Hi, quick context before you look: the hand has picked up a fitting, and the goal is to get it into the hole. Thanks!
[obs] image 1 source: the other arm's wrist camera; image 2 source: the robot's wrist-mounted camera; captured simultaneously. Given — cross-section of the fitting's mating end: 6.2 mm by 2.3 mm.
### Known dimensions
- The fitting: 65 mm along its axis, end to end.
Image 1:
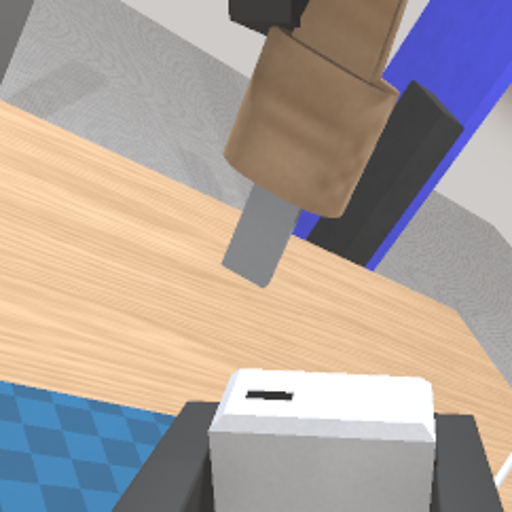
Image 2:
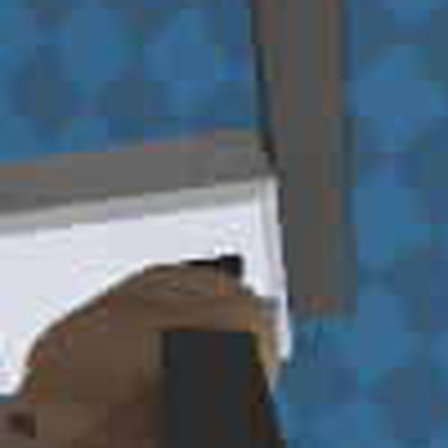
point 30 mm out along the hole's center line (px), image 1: [261, 168]
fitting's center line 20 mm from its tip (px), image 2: [154, 376]
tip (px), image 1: [245, 275]
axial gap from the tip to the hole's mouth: 17.1 mm
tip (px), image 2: [247, 306]

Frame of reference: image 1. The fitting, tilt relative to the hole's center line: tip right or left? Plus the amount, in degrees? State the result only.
24.6 degrees left

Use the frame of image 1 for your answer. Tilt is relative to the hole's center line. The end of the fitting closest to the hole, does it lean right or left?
It leans left.
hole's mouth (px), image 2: [210, 271]
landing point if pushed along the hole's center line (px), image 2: [236, 265]
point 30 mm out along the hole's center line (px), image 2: [224, 351]
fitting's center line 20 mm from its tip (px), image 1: [309, 124]
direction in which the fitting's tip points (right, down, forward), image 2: [0.44, -0.40, 0.81]
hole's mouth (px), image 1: [269, 395]
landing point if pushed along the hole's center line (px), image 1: [251, 395]

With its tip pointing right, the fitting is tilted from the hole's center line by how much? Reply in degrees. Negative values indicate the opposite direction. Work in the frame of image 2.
24.6
